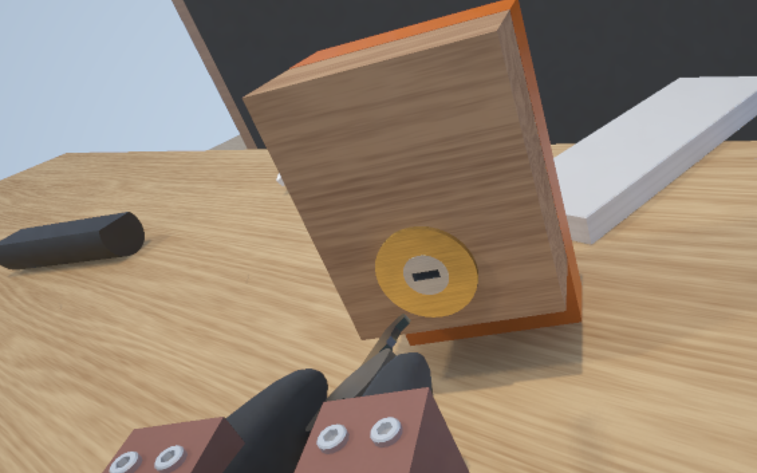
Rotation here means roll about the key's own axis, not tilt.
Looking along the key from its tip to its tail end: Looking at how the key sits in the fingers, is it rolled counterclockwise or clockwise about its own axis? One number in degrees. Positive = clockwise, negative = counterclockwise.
27
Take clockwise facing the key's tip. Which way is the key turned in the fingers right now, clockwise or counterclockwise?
Clockwise
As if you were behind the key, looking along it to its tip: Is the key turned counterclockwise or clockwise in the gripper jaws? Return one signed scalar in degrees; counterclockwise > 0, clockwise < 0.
27
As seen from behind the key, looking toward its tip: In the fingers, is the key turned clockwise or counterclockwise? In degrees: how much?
Counterclockwise, 27°
